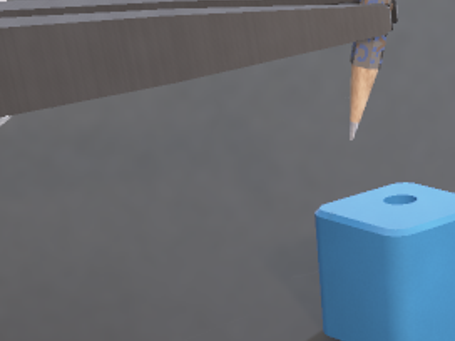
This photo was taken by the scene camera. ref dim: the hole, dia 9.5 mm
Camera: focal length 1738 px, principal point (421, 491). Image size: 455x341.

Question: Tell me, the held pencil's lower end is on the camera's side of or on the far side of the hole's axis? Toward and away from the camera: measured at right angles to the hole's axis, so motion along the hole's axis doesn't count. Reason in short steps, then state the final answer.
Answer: Leading end at (351, 139), hole at (400, 199)
Gap along the axis ≈ 16.6 mm
Pushed straight in, it lands at (355, 199)
Its miss has a component of 2.9 px away from the camera
Scale that way ≈ 1.02 px/mm
Offset = 2.9 / 1.02 = 2.8 mm
Answer: far side
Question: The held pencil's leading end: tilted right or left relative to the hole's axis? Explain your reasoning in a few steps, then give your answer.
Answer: Leading end at (351, 139)
20 mm back along its center line: (364, 67)
If it were straight, that would be at (346, 65)
The difference has a component of 18.0 px right
At about 3.74 px/mm, that's 18.0 / 3.74 = 4.8 mm
Its tail end leans asin(4.8 / 20) = 14° that way, so its leading end points left
Answer: left
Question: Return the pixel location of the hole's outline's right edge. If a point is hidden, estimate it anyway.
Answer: (417, 198)
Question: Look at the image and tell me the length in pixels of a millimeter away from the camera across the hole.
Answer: 1.0
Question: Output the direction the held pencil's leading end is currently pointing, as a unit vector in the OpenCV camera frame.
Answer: [-0.20, 0.89, 0.41]
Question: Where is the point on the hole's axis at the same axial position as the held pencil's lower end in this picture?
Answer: (397, 139)
